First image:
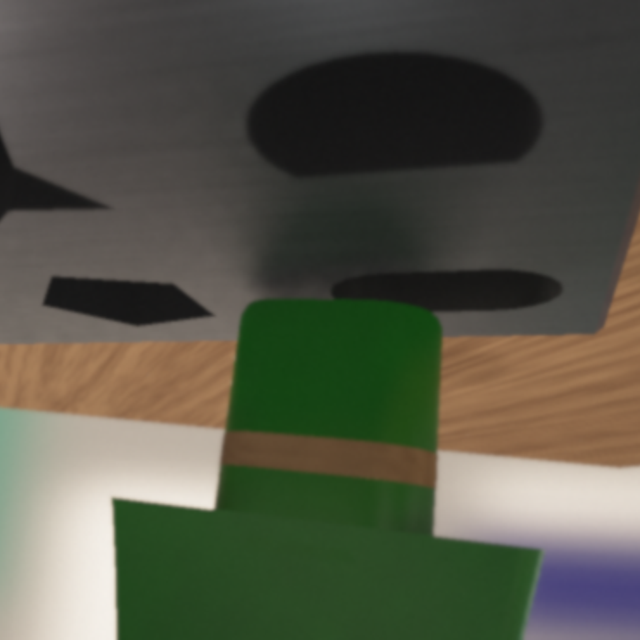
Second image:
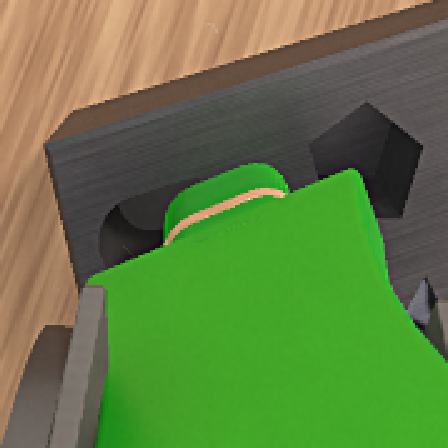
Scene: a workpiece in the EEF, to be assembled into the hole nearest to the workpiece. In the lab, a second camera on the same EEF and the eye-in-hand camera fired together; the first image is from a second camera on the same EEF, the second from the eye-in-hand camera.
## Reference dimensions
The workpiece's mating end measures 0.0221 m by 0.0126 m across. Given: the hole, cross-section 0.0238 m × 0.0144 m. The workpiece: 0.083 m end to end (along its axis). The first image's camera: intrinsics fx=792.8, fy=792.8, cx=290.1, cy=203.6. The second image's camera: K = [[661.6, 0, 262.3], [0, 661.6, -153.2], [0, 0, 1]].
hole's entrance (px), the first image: (443, 293)
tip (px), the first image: (340, 314)
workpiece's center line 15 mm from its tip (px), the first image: (326, 459)
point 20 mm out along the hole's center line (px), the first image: (448, 497)
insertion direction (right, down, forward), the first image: [0.05, -0.92, 0.40]
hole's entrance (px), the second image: (167, 230)
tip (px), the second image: (227, 210)
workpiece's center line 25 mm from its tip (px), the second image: (241, 280)
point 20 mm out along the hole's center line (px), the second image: (156, 292)
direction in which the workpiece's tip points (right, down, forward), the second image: [-0.13, 0.16, 0.98]
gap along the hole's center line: 1.8 mm
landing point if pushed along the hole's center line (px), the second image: (227, 206)
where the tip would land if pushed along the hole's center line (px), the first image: (340, 298)

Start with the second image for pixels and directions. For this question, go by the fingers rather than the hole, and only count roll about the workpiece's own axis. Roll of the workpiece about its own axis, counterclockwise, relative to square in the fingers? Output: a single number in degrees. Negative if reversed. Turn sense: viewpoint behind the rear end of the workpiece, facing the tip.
23

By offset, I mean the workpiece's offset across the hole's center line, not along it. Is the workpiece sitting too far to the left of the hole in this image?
No

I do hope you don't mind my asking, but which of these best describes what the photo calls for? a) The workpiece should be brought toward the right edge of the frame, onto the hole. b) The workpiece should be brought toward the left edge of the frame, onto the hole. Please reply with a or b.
b

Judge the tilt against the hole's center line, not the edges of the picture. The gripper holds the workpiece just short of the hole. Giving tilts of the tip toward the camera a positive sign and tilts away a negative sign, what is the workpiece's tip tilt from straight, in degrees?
-2°

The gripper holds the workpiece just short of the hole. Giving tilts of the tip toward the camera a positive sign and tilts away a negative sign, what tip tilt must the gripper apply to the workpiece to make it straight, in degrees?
+2°

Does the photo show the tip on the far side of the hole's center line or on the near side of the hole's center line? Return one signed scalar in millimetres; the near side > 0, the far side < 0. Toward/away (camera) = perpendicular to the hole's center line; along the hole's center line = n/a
4.5

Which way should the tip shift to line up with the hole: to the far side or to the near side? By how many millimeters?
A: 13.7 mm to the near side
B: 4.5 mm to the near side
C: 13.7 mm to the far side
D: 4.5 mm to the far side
D

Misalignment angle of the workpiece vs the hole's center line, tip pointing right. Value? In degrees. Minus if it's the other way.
-4

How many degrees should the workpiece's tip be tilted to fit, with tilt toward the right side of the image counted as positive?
4°

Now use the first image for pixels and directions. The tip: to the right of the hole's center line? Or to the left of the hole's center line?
left

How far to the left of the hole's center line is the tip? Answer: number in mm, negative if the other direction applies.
10.8
